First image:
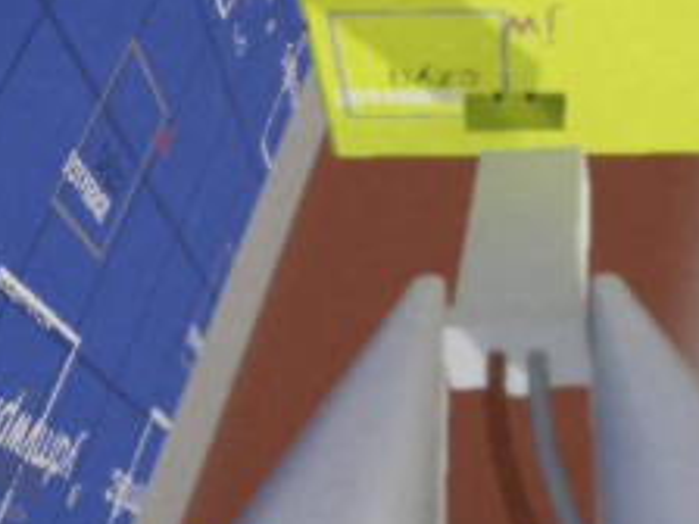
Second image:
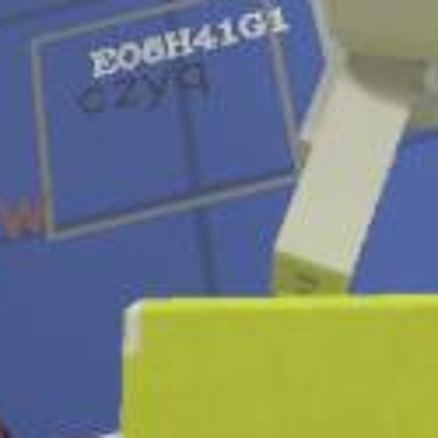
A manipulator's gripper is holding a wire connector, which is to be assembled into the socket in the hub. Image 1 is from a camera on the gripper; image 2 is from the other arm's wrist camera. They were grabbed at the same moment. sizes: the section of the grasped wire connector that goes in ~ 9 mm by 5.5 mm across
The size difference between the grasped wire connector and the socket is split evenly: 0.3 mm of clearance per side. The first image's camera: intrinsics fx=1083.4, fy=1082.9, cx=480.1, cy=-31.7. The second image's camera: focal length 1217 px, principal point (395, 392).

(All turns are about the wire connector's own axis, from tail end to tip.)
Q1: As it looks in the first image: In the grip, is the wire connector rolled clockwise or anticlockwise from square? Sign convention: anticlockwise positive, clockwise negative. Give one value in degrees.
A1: 7

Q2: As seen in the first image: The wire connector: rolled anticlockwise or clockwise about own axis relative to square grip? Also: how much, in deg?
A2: Anticlockwise, 7 degrees

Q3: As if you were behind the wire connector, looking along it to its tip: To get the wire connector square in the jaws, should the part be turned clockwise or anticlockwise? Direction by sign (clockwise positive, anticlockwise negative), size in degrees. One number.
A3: 7

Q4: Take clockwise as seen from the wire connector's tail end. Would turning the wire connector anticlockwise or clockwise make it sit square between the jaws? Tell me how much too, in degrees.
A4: Clockwise, 7 degrees
